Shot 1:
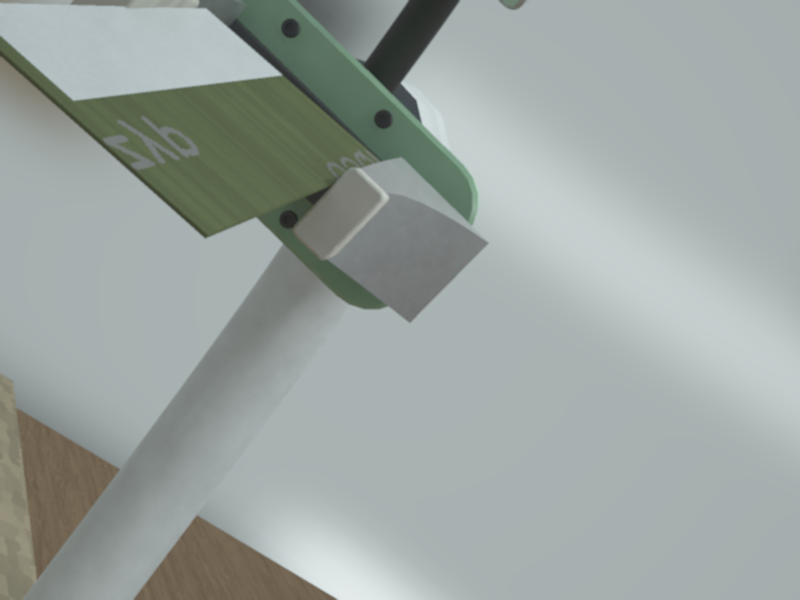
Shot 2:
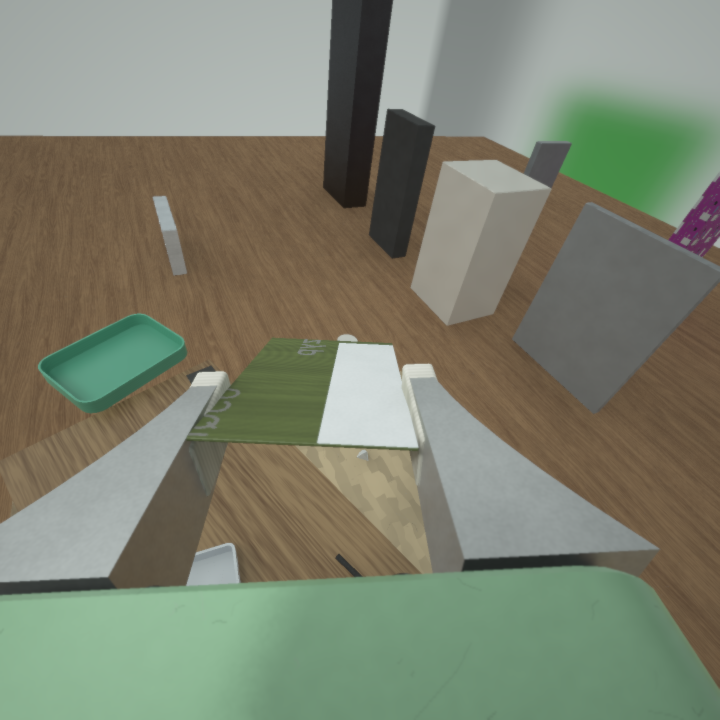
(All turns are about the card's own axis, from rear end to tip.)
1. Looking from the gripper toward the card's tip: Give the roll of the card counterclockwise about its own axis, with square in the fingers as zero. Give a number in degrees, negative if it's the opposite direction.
-4

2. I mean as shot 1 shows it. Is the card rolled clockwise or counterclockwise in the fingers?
Counterclockwise

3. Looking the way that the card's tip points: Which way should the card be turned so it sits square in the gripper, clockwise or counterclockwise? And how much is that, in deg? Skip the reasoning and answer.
4° counterclockwise

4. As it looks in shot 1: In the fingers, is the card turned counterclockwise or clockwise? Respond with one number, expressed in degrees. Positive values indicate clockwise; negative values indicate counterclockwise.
-4
